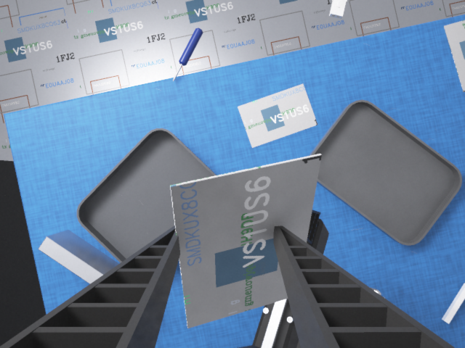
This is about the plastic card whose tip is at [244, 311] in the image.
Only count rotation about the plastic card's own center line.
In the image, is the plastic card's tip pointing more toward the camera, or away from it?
Away
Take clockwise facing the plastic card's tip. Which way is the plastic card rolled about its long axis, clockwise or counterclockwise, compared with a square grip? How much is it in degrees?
18° clockwise
